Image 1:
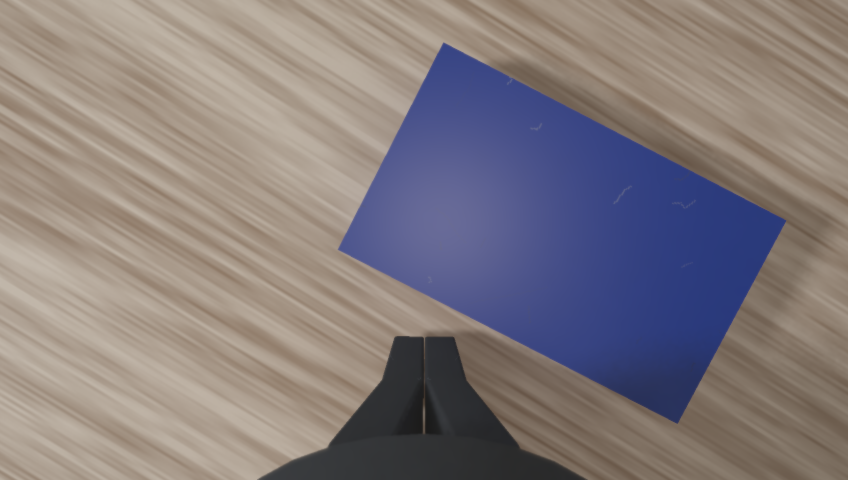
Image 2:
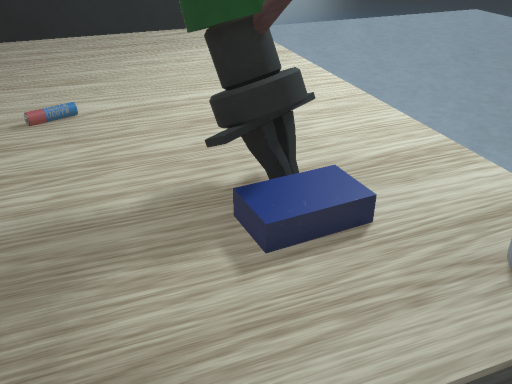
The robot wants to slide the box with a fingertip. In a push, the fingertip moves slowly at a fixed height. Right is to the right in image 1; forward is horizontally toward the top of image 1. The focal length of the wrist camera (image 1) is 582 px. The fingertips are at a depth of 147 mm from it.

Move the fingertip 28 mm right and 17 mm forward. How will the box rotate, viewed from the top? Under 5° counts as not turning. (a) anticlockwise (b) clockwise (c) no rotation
a

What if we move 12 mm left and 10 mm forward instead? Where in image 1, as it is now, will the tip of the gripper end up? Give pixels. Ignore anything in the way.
(376, 327)
